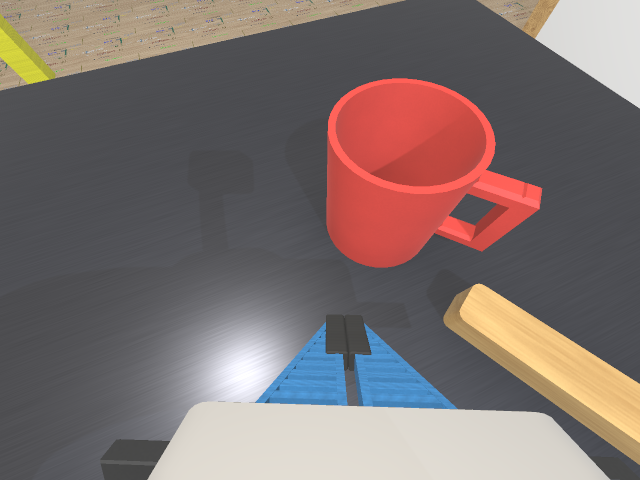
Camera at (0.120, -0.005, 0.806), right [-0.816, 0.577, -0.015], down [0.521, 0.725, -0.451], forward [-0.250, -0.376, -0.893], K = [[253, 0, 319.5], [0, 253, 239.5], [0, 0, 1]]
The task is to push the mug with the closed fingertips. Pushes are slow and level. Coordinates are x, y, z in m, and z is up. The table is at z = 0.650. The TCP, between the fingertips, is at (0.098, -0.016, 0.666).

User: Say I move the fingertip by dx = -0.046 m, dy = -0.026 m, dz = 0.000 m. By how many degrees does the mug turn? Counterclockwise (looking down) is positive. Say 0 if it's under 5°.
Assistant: 0

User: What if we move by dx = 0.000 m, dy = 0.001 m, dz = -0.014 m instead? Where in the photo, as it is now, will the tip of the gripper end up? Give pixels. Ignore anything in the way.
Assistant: (343, 328)

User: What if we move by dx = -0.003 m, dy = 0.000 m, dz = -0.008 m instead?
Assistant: (346, 321)

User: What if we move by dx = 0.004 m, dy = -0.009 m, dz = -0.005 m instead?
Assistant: (326, 314)
